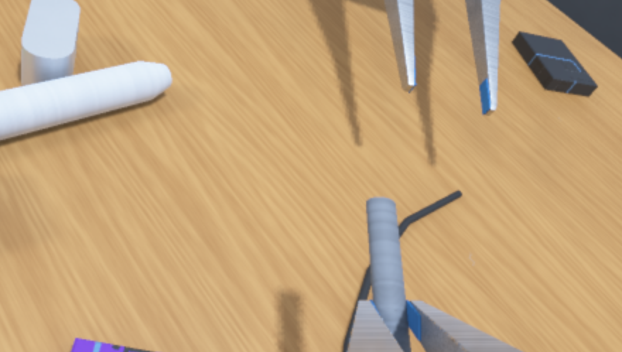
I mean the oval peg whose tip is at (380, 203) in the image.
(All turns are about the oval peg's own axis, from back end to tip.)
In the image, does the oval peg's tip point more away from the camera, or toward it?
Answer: away

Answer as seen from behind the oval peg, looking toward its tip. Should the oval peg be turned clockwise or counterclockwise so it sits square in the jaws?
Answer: counterclockwise
